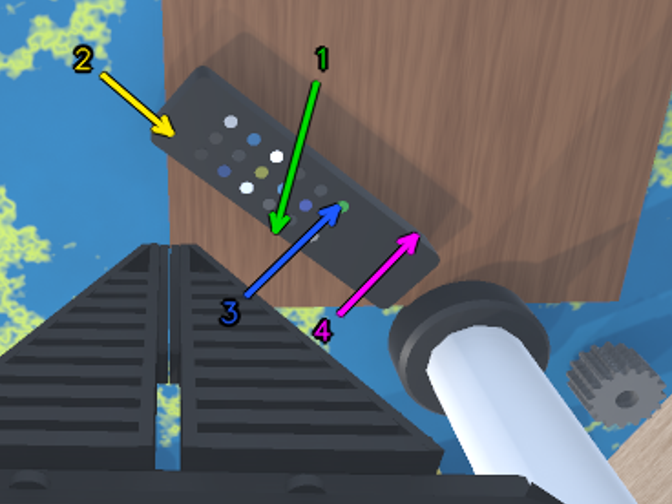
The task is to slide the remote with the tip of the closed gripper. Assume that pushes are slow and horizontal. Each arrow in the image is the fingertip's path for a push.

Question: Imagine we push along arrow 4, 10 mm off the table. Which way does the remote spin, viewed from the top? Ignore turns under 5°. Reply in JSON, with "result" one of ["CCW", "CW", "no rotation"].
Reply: {"result": "CCW"}
